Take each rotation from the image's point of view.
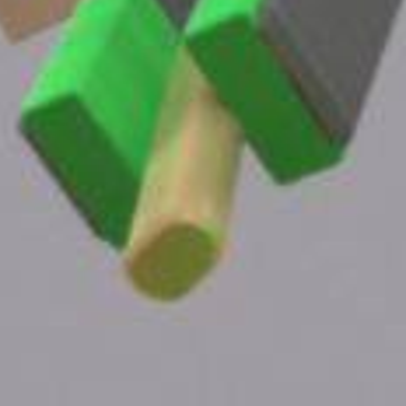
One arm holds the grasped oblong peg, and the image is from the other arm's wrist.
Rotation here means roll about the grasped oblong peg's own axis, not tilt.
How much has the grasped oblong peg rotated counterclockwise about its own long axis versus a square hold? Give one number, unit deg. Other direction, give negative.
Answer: +21
